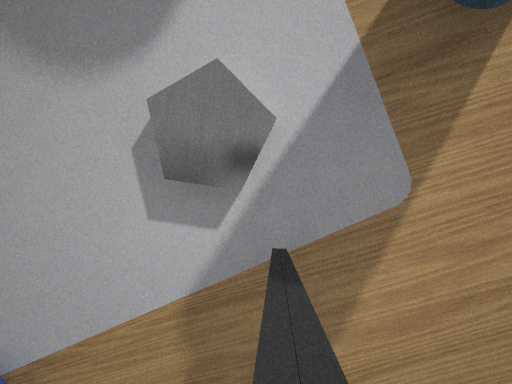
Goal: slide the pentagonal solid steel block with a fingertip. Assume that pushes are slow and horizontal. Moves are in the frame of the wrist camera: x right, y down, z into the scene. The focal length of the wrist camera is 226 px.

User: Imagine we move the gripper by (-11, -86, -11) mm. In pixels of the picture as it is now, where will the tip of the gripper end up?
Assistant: (258, 90)

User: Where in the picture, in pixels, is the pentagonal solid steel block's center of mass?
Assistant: (211, 131)

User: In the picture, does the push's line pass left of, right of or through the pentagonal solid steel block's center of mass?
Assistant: Right of it

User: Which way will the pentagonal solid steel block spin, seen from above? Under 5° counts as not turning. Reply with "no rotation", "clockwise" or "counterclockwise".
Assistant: counterclockwise

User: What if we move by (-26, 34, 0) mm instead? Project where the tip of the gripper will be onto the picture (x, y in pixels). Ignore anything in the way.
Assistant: (230, 322)
